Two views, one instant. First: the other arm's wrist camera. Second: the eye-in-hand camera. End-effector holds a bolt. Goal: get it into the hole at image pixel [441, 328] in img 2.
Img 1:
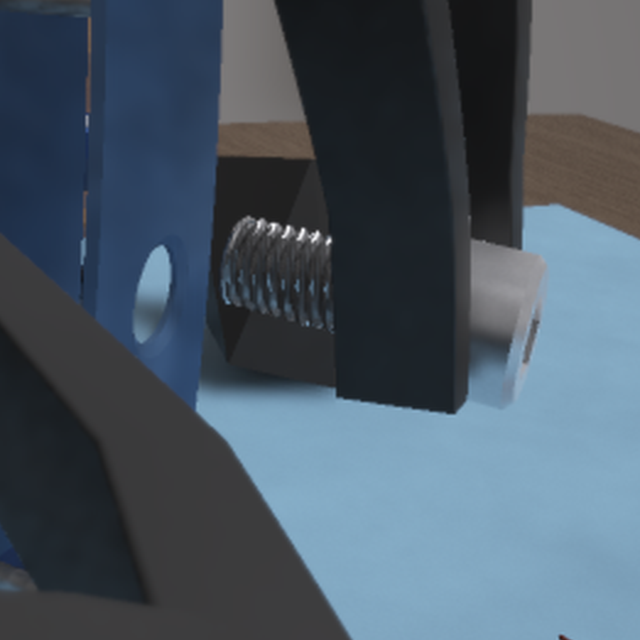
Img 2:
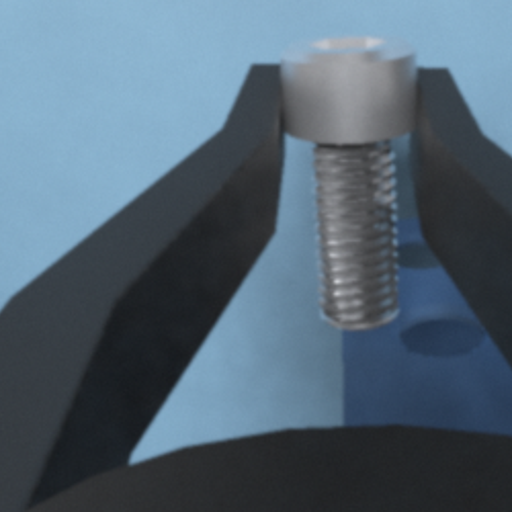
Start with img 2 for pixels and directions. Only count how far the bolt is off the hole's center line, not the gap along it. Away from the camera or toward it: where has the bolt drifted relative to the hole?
Toward it

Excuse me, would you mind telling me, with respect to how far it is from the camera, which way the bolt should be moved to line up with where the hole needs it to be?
Farther from the camera

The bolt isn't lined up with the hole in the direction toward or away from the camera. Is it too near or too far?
Too near

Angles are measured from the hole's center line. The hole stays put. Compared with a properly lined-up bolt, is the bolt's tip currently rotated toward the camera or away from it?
The tip is rotated 2.0° toward the camera.

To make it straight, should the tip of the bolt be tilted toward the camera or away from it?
The tip should be tilted 2.0° away from the camera.

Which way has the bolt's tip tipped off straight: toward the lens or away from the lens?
Toward the lens, by 2.0°.

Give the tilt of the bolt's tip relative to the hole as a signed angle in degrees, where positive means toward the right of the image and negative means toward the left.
-2.3°

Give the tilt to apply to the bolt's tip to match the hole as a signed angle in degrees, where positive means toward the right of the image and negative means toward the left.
+2.3°

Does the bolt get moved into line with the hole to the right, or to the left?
right
